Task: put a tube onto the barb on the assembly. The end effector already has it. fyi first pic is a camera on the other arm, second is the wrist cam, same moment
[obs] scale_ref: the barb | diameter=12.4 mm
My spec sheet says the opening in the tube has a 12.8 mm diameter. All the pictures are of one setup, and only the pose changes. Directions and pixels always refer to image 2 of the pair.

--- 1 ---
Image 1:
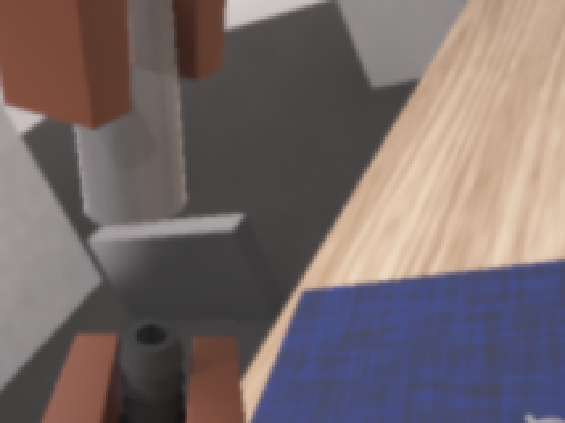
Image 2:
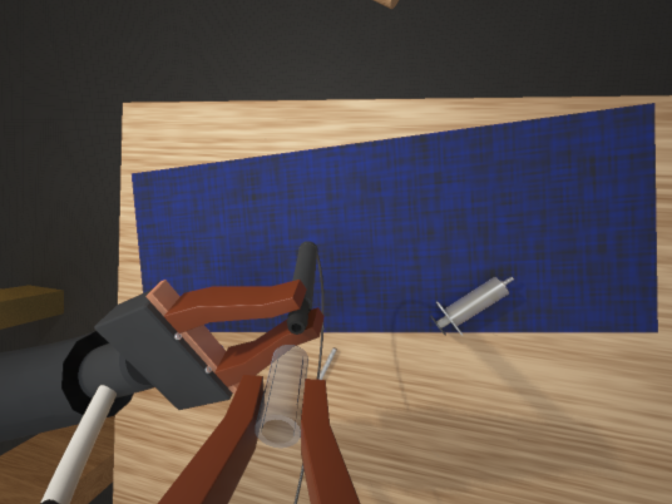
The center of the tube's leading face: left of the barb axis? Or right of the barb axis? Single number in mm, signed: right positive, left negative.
-0.3

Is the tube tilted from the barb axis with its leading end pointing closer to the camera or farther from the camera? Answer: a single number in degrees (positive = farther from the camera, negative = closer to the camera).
4

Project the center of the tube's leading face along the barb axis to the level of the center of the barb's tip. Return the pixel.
[296, 324]

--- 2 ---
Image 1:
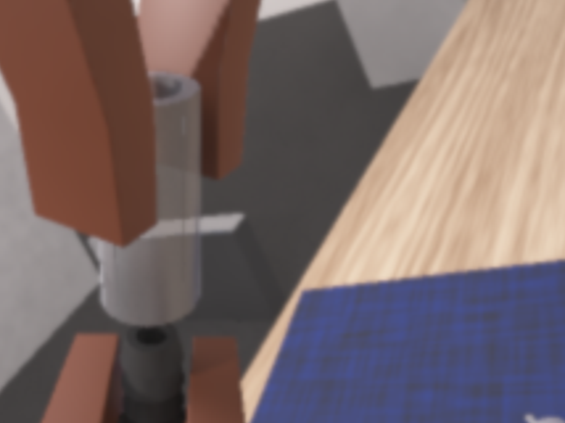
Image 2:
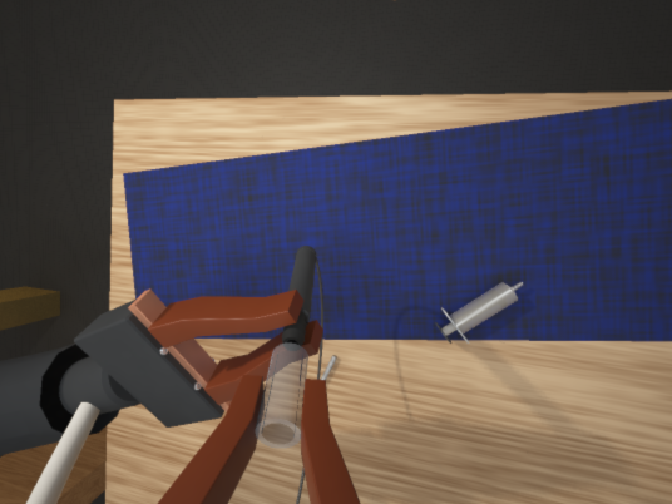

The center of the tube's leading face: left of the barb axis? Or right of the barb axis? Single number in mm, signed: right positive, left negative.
0.0

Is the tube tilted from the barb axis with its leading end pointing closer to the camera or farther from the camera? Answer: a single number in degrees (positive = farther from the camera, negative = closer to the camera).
0

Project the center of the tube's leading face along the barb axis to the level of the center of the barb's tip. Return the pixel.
[292, 344]

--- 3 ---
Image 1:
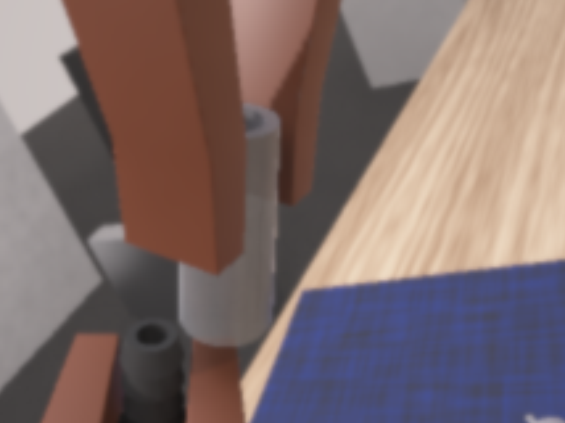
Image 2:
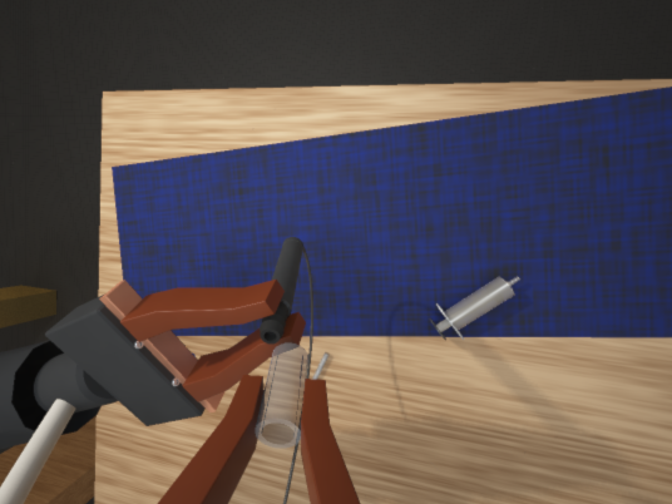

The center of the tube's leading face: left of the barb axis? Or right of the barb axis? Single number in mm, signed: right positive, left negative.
11.7

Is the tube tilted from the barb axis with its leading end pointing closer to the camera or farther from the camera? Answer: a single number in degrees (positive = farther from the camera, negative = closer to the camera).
0

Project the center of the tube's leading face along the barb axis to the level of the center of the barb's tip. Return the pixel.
[290, 353]

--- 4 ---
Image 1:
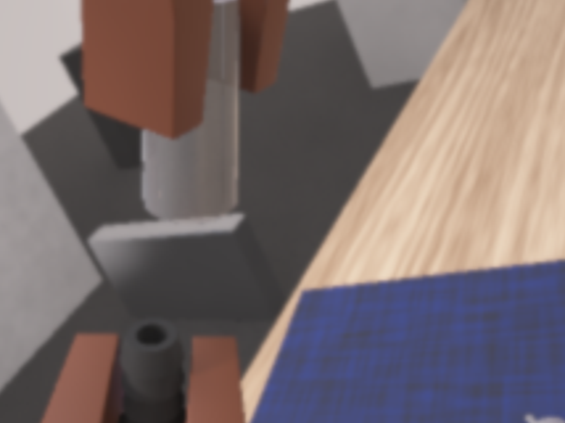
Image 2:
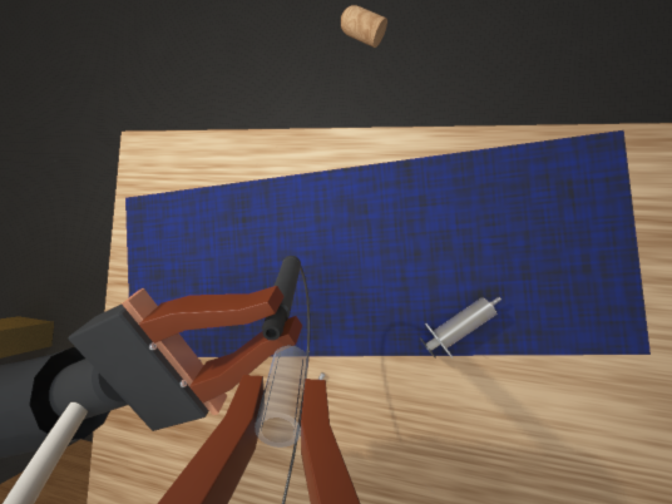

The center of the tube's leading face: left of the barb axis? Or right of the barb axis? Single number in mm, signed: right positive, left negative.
13.3

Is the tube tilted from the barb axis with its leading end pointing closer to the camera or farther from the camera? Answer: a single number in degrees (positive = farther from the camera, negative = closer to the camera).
0

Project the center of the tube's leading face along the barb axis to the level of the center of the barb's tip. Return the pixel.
[295, 334]
